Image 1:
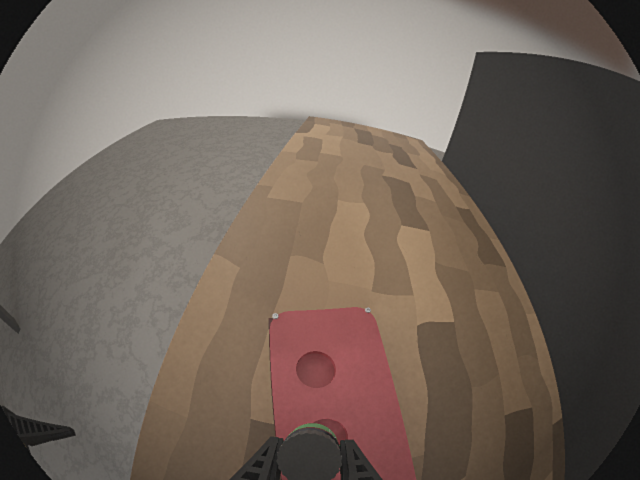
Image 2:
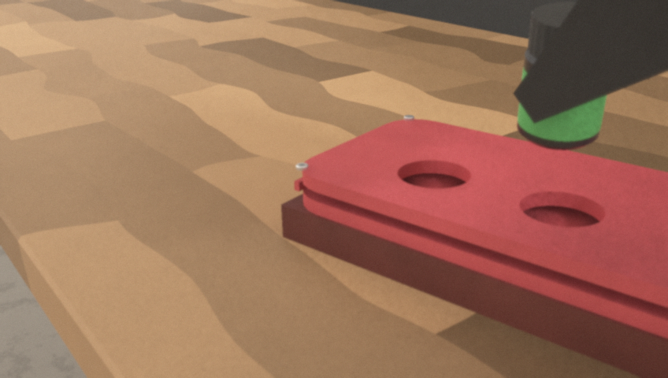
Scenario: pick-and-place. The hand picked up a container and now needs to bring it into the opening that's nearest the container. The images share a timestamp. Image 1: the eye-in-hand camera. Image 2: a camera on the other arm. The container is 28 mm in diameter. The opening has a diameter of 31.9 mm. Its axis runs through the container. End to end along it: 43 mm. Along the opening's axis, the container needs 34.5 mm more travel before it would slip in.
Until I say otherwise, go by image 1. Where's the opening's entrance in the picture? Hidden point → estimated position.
[326, 438]
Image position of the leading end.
[312, 443]
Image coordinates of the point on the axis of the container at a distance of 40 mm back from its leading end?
[309, 459]
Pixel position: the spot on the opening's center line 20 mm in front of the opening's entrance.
[331, 439]
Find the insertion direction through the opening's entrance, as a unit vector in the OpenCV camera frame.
[-0.12, 0.72, 0.68]
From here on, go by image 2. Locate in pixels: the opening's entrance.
[561, 208]
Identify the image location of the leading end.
[556, 133]
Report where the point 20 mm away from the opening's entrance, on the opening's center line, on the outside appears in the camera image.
[568, 160]
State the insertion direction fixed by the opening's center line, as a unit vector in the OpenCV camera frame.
[0.02, 0.91, 0.41]
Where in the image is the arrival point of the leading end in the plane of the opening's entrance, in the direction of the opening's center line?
[546, 220]
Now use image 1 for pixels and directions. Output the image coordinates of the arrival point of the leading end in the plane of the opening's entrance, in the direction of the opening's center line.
[308, 439]
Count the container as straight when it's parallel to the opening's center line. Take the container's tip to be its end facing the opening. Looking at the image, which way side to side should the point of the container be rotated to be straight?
Left
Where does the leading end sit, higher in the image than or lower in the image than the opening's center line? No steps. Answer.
Lower
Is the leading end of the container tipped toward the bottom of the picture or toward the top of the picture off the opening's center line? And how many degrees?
Up, 5 degrees
